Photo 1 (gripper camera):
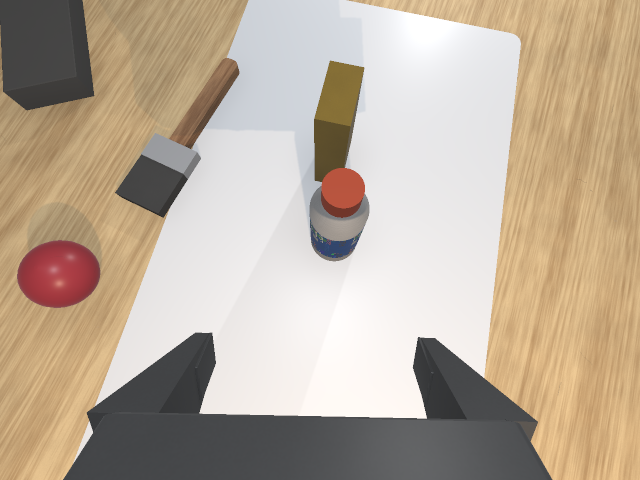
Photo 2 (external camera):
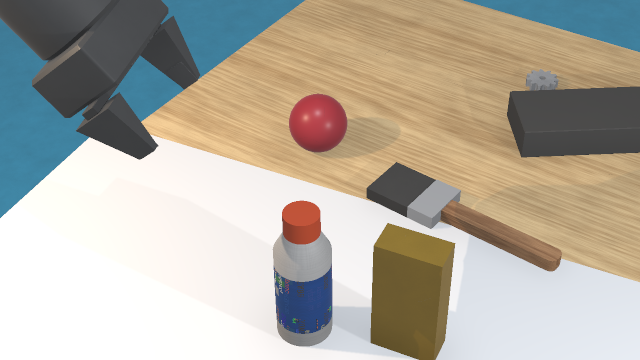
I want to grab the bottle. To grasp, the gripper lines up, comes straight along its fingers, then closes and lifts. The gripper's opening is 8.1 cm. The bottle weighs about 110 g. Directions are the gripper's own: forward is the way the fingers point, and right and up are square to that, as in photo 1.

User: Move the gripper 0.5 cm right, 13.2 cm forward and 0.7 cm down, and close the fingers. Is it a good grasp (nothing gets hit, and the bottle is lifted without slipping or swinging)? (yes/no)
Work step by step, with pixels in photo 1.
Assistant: Open fingertips: [269, 234] and [378, 237]
Their height above the table: 7.3 cm
Way in: clear.
The fingers overlap it by 1.1 cm from their tips.
They only catch its edge, so the first finger pushes it aside.
Answer: no

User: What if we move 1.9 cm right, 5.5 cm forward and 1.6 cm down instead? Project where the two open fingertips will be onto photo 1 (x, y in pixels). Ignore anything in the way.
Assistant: [278, 303] and [421, 307]

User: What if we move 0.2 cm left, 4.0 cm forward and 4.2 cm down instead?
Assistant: [237, 357] and [383, 360]
